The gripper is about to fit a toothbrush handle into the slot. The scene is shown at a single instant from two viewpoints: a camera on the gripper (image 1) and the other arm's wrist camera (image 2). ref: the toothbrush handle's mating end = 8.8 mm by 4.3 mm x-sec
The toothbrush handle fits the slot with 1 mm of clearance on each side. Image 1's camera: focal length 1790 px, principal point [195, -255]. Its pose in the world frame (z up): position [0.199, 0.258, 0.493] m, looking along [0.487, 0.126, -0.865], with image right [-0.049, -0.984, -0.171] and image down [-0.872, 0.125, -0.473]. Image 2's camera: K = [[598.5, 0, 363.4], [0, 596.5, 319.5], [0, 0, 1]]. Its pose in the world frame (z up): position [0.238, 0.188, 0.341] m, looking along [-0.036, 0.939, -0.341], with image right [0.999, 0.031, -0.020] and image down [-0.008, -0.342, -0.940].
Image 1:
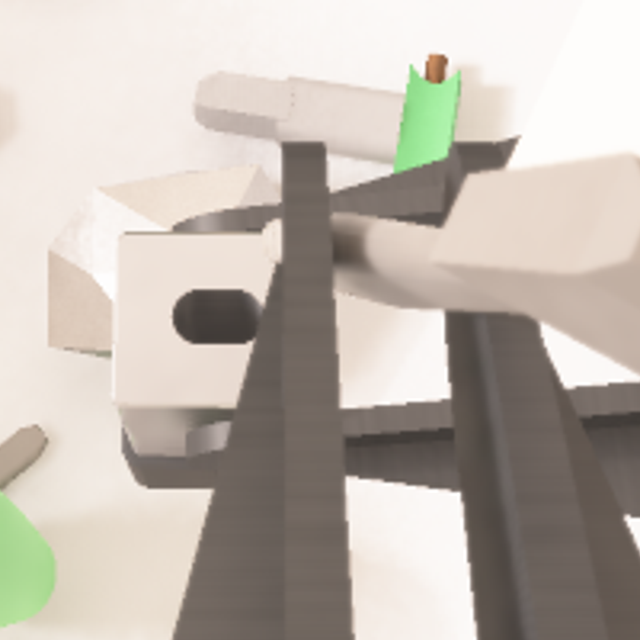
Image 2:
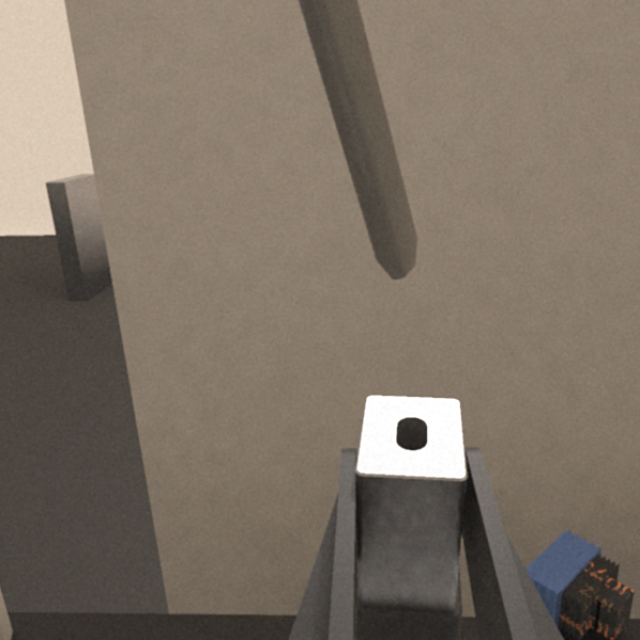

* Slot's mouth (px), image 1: [217, 316]
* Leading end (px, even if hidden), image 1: [299, 252]
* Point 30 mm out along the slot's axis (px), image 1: [210, 251]
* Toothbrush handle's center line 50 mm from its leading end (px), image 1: [376, 261]
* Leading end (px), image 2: [403, 270]
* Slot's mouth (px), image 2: [411, 433]
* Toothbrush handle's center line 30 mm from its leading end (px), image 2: [347, 66]
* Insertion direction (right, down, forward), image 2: [0.01, 0.88, 0.47]
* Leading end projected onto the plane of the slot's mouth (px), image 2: [399, 463]
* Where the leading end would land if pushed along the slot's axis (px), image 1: [294, 336]
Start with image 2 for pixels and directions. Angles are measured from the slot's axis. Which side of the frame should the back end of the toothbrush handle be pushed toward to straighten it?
Right
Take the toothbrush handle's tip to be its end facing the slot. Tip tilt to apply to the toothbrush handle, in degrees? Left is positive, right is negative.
+14.7°
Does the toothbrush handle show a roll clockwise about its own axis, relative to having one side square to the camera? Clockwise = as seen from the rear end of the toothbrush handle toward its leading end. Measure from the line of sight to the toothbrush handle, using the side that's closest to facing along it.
Yes
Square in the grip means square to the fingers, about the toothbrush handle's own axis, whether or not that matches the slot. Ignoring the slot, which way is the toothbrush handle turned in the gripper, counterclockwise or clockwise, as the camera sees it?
It's turned clockwise in the gripper.
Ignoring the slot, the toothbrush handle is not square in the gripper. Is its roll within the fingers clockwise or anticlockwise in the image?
Clockwise
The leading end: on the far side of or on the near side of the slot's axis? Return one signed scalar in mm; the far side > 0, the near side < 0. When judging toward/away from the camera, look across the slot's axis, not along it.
-8.9
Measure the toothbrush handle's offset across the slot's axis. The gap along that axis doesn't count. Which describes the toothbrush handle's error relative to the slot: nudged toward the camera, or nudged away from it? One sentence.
It's nudged toward the camera.
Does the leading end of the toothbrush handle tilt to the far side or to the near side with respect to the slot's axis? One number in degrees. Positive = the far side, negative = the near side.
+5.3
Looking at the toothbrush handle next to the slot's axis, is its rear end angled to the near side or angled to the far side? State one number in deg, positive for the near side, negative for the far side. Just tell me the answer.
+5.3
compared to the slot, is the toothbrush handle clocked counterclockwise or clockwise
clockwise
